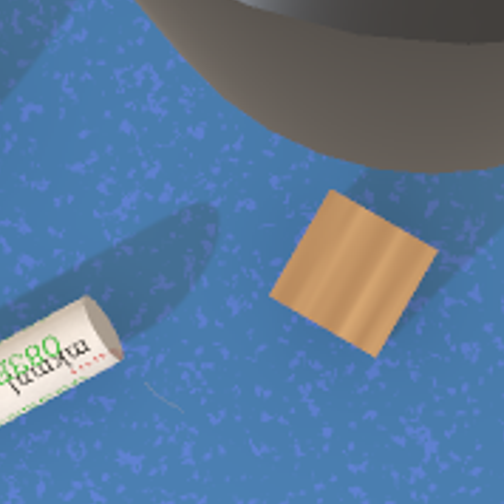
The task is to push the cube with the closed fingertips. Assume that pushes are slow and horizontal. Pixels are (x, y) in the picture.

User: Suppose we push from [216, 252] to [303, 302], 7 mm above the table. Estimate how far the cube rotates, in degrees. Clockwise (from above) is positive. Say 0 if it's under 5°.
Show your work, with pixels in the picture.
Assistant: In the picture, it goes mostly right.
The center of mass is at [355, 275].
The push's line passes below the center of mass.
Pushing right, below the center of mass, turns it counterclockwise.
Answer: -17
